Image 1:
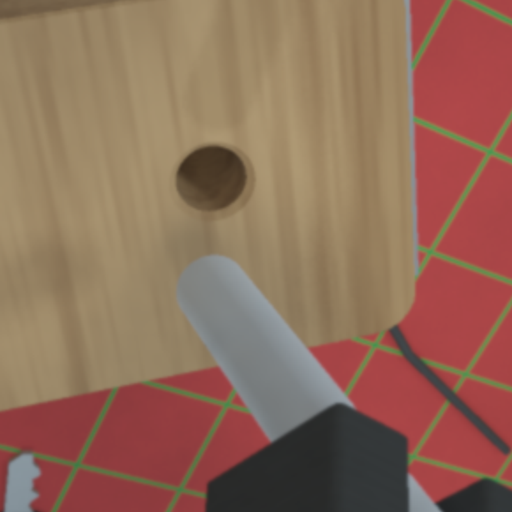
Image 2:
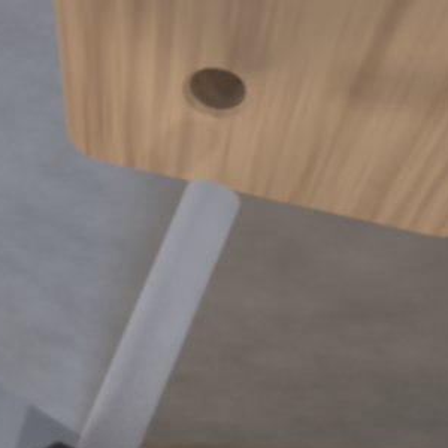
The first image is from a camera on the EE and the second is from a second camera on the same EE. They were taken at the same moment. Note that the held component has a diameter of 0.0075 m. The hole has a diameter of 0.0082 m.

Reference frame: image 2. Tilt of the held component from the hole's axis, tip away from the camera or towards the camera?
Towards

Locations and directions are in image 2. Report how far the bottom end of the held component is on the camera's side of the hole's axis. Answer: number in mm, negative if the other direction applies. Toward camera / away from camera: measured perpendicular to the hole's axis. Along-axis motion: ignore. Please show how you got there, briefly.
Image 2: tip at (213, 195), hole at (216, 93)
Image 1: tip at (211, 289), hole at (212, 182)
Let g be the gap along the axis, d the offset away from image 2's camera, and s the offset to the right in image 2
s ≈ 3.7 mm
In image 2 it looks 11.9 mm out along the axis: 0.77 g + 0.64 d - 0.01 s = 11.9
In image 1 it looks 10.0 mm out along the axis: 0.48 g - 0.84 d - 0.26 s = 10.0
Solving: g = 17.9 mm, d = -2.8 mm
Final answer: +2.8

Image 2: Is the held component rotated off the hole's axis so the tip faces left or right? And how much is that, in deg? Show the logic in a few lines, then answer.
Tip at (213, 195)
30 mm back along its center line: (128, 398)
If it were straight, that would be at (154, 399)
The difference has a component of 25.2 px left
At about 7.86 px/mm, that's 25.2 / 7.86 = 3.2 mm
Its tail end leans asin(3.2 / 30) = 6° that way, so its tip points right
Final answer: 6 degrees right

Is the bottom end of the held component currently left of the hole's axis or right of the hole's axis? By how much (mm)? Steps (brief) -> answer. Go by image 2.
Tip at (213, 195), hole at (216, 93)
Gap along the axis ≈ 17.9 mm
Pushed straight in, it lands at (245, 86)
Its miss has a component of 26.1 px right
Scale that way ≈ 7.09 px/mm
Offset = 26.1 / 7.09 = 3.7 mm
Final answer: 3.7 mm right

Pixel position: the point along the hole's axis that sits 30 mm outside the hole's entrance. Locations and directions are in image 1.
(270, 322)

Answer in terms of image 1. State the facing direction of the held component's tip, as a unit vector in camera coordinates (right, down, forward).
[-0.38, -0.46, 0.81]

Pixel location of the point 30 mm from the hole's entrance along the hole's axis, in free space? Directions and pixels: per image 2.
(160, 276)

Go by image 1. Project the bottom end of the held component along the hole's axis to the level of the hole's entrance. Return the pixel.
(182, 208)

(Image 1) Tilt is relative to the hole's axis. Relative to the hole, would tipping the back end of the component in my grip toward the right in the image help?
No

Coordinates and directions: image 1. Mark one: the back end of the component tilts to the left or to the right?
right
